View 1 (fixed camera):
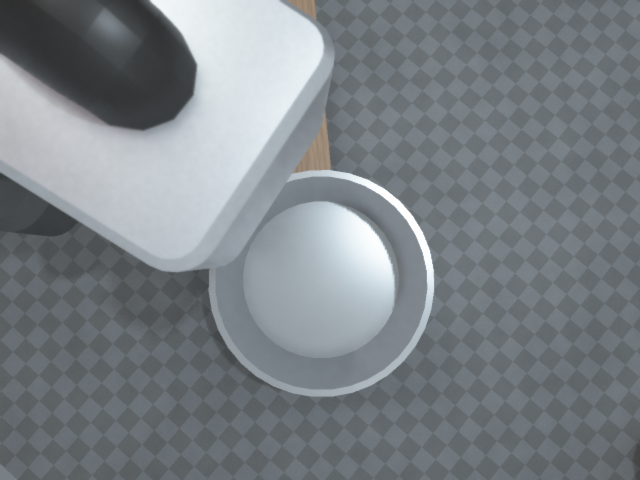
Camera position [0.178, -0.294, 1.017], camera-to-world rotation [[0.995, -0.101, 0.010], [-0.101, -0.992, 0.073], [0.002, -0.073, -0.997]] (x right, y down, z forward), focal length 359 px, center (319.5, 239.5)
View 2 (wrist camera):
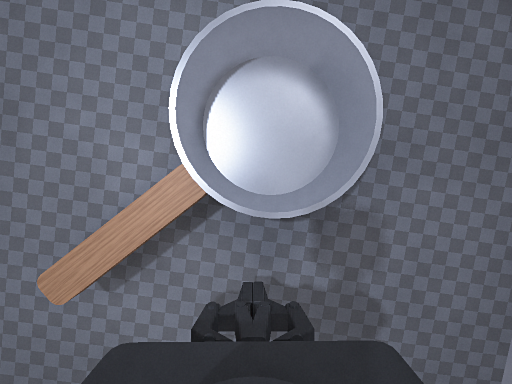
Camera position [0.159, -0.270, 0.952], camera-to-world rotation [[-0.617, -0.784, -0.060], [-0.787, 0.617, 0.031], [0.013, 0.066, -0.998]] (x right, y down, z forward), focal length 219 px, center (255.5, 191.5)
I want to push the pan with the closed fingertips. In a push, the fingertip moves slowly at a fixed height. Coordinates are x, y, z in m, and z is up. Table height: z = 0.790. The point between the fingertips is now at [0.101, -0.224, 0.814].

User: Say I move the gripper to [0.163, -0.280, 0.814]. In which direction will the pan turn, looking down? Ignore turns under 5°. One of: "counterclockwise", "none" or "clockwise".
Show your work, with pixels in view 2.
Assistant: The push goes from [252, 290] to [262, 161].
In view 2, it goes mostly up.
The center of mass is at [260, 133].
The push's line passes through the center of mass.
Pushing up, through the center of mass, slides it with almost no turn.
Answer: none
